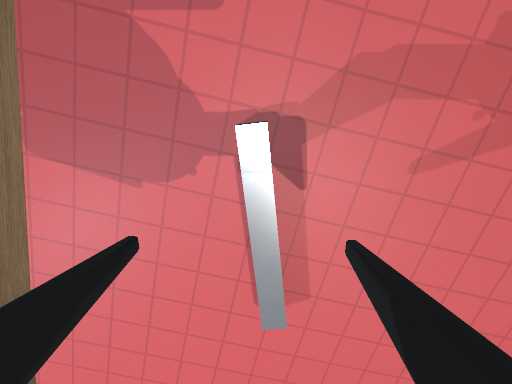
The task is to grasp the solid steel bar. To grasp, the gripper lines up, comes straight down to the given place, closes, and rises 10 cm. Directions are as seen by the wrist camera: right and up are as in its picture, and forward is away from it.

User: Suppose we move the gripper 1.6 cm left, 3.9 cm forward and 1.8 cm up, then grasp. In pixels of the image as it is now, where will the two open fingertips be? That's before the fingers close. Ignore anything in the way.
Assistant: (142, 203) and (298, 205)

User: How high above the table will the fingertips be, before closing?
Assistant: 1.3 cm

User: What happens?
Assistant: It swings in the fingers, since they grip too far from its center of mass.

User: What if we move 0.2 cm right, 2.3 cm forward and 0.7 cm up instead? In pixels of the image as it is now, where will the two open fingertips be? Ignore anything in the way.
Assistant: (160, 223) and (334, 226)

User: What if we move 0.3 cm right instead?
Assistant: (144, 242) and (351, 246)

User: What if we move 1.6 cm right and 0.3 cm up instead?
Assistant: (170, 236) and (378, 240)

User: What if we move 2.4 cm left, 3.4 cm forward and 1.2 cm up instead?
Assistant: (125, 212) and (286, 215)
